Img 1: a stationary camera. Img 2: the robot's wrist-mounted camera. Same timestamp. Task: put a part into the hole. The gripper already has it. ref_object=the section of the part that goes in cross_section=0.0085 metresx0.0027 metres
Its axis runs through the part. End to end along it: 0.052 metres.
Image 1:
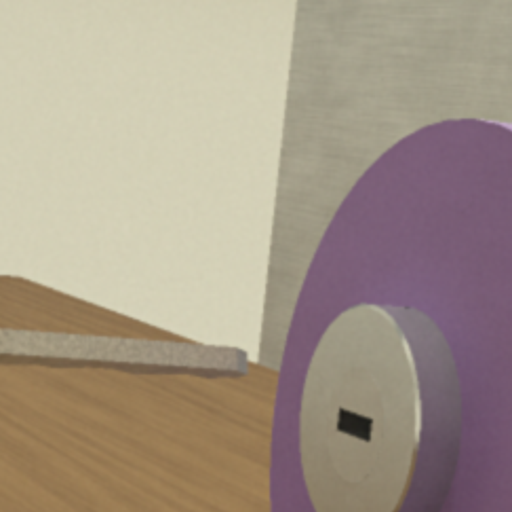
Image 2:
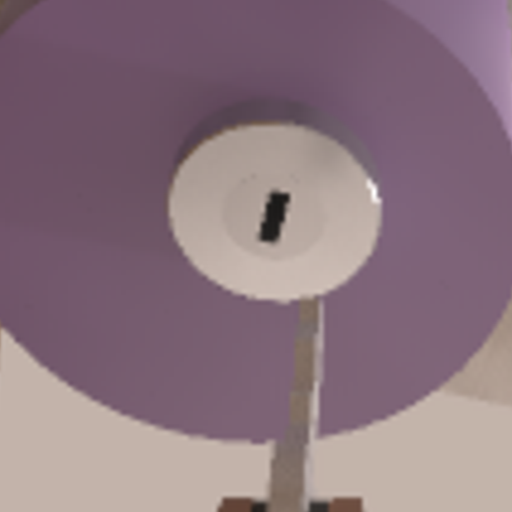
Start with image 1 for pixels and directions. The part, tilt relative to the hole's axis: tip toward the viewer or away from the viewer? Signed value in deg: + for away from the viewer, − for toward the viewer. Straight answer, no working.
0

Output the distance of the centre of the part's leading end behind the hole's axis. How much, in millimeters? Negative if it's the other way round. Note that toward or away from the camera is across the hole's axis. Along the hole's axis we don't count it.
-1.4

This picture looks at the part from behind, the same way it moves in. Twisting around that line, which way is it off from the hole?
Counterclockwise.

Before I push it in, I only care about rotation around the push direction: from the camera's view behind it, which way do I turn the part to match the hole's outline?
Clockwise

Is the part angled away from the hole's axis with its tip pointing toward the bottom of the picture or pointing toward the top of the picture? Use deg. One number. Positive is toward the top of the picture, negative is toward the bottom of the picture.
-1
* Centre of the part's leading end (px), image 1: (242, 365)
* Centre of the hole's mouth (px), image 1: (354, 424)
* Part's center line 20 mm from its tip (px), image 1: (89, 353)
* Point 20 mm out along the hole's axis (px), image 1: (213, 418)
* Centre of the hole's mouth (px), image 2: (273, 217)
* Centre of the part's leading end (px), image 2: (312, 303)
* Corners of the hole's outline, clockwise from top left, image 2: (270, 189), (290, 194), (277, 244), (257, 239)
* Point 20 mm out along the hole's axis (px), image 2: (261, 303)
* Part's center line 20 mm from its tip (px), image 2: (303, 402)
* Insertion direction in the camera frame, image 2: [0.00, -0.68, 0.73]
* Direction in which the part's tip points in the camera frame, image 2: [-0.01, -0.69, 0.72]
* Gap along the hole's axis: 17.0 mm
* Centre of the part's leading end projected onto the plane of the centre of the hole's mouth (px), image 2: (319, 231)
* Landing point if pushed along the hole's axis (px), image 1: (363, 372)
